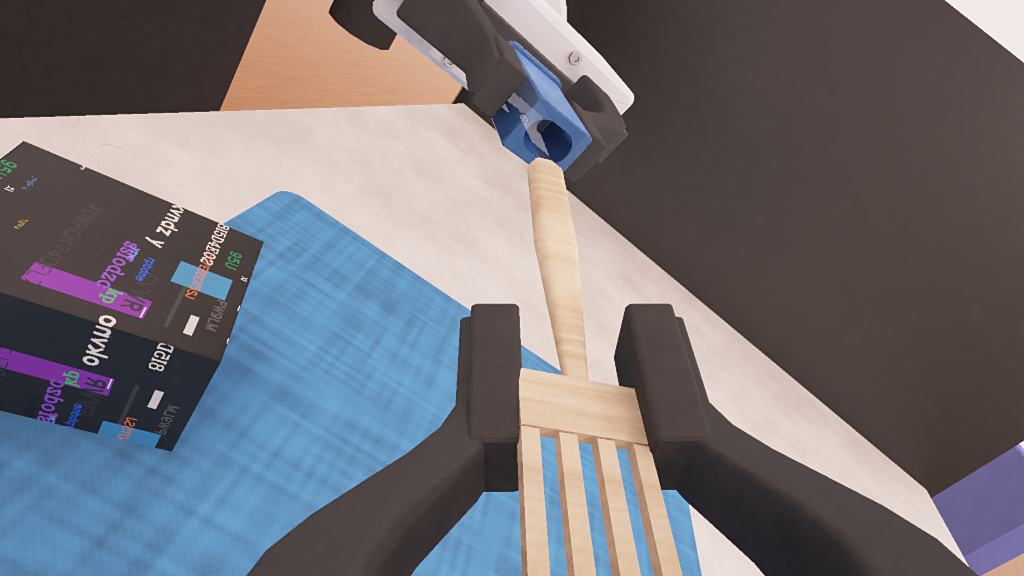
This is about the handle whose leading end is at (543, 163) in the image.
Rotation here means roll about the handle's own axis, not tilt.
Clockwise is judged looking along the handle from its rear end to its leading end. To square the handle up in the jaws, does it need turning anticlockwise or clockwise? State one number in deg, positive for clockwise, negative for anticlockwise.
-15
